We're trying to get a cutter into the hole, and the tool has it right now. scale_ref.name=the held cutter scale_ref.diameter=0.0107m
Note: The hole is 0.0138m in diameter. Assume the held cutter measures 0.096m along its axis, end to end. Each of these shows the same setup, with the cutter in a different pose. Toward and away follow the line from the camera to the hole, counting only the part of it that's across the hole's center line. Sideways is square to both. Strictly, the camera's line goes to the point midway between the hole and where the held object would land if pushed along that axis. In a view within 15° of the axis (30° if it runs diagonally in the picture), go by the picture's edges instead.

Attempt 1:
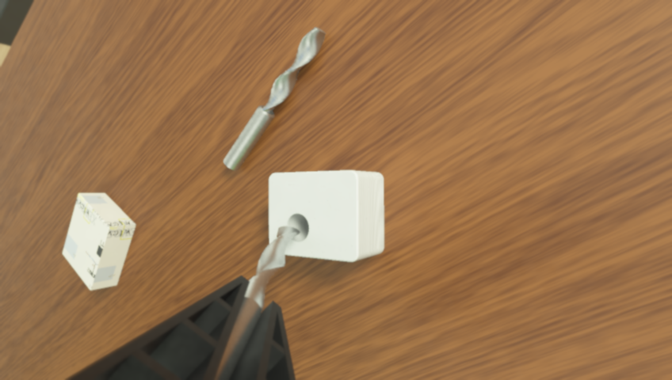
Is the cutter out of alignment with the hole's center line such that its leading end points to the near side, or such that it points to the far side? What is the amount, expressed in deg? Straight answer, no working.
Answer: Far side, 18 deg
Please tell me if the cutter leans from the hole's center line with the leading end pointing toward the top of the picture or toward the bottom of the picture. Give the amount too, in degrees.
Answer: Up, 28 deg
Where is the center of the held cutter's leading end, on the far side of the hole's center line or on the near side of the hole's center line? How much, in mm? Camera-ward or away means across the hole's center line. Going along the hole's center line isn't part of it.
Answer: Far side, 1.6 mm

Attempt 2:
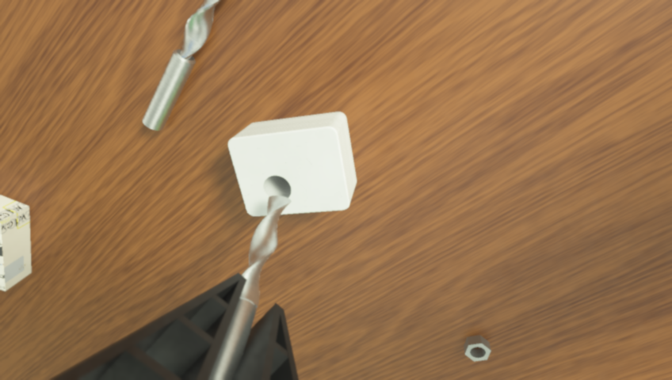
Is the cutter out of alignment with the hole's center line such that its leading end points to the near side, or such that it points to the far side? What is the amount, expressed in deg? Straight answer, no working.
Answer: Near side, 15 deg
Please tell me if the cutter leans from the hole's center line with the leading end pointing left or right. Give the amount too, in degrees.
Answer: Left, 11 deg

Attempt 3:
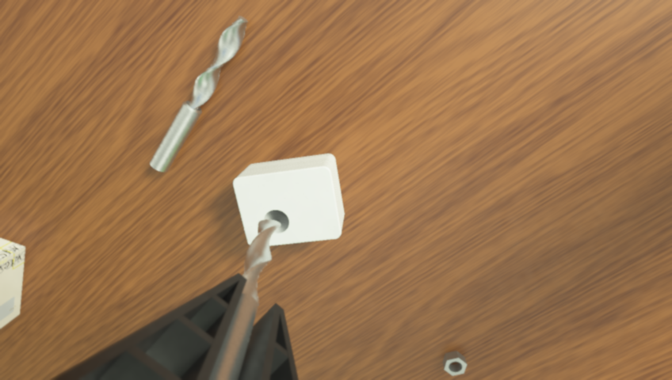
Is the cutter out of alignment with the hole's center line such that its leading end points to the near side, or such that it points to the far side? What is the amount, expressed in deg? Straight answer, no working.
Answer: Near side, 5 deg
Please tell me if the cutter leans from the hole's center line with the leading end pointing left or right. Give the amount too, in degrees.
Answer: Left, 6 deg
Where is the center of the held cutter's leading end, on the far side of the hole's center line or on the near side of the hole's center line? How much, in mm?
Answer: Near side, 8.6 mm

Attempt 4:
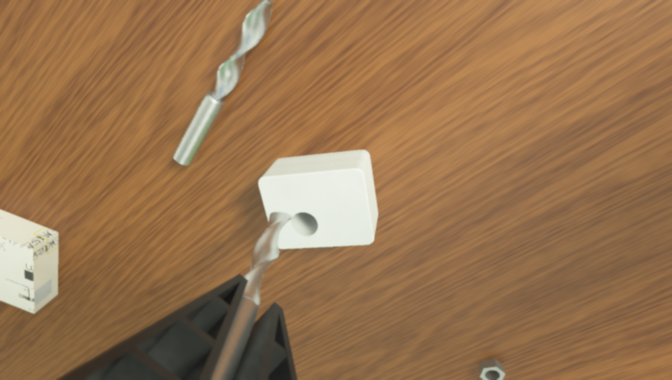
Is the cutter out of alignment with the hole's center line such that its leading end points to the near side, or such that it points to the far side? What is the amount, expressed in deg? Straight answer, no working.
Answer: Near side, 6 deg
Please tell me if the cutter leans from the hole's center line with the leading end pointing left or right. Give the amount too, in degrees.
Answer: Left, 6 deg
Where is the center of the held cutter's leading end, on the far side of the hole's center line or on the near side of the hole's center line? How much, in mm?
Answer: Near side, 4.5 mm

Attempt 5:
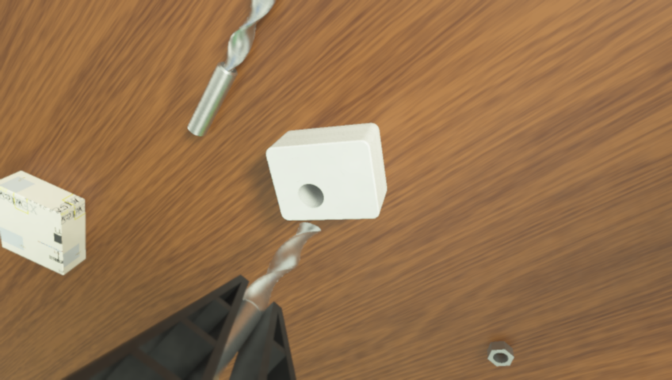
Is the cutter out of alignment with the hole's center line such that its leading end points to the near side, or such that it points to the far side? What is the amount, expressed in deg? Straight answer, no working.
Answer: Near side, 5 deg
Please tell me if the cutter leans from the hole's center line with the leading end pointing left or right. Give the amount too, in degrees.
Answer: Right, 4 deg
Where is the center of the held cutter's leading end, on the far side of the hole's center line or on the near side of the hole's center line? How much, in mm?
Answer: Far side, 2.9 mm

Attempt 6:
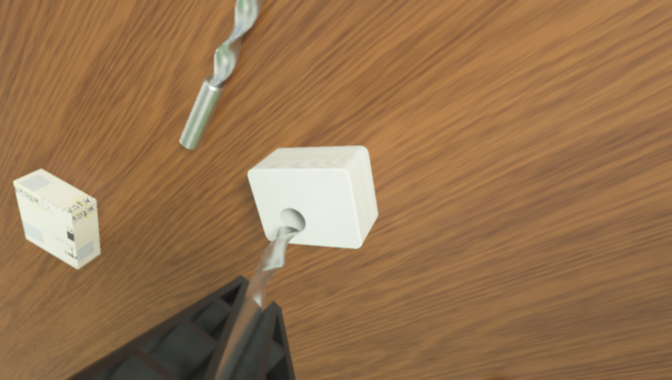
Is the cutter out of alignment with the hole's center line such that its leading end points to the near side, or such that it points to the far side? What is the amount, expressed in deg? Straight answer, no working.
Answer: Far side, 11 deg
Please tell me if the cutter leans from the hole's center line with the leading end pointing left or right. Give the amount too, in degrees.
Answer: Left, 7 deg
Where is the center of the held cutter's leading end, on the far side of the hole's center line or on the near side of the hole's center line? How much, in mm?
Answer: Far side, 3.2 mm

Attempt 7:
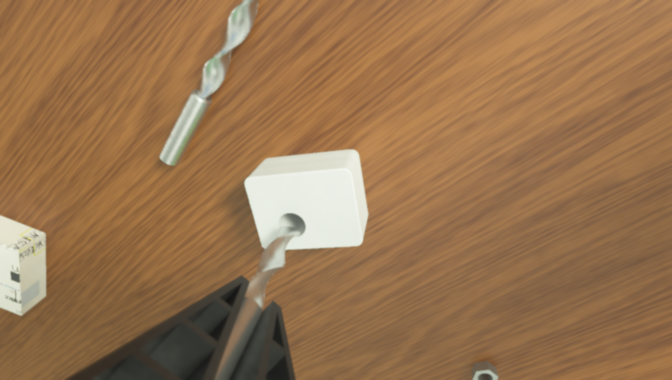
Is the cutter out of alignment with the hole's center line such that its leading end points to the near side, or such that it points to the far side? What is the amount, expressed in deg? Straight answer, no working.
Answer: 0 deg
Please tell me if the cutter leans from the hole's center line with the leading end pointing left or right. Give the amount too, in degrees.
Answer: 0 deg
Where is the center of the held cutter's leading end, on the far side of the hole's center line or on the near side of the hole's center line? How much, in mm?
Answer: 0.0 mm

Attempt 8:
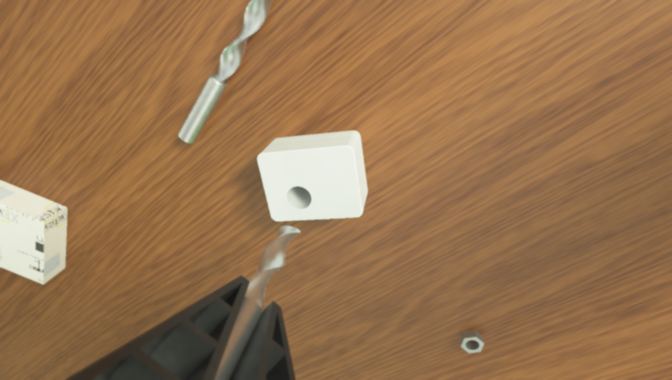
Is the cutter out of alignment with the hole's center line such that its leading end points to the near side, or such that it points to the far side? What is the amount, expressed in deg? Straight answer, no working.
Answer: 0 deg
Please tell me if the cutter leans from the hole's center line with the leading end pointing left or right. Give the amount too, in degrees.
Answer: 0 deg
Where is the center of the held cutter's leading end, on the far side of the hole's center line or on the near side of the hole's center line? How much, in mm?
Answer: Far side, 0.8 mm
